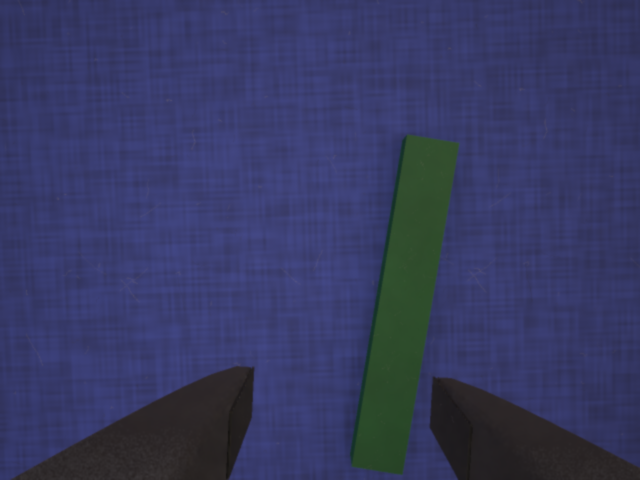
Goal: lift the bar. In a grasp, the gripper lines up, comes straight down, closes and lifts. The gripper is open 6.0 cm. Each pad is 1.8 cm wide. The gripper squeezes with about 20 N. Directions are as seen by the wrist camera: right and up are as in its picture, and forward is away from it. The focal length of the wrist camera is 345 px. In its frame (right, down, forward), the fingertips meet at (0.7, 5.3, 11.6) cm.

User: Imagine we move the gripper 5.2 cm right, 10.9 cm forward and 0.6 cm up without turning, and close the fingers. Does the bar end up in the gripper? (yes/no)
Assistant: no

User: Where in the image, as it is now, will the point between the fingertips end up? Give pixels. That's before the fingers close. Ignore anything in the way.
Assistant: (410, 312)

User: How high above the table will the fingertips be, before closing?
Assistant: 2.4 cm
